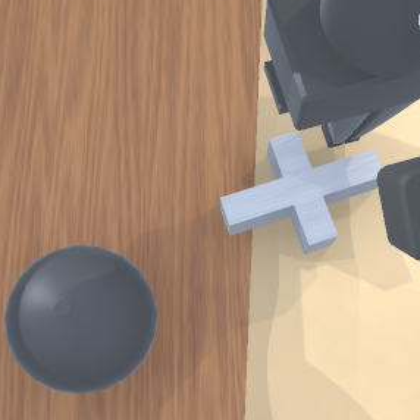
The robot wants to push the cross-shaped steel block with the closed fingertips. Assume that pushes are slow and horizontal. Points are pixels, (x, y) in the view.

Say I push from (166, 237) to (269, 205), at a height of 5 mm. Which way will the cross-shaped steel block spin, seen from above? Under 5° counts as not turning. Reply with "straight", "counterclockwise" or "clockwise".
straight
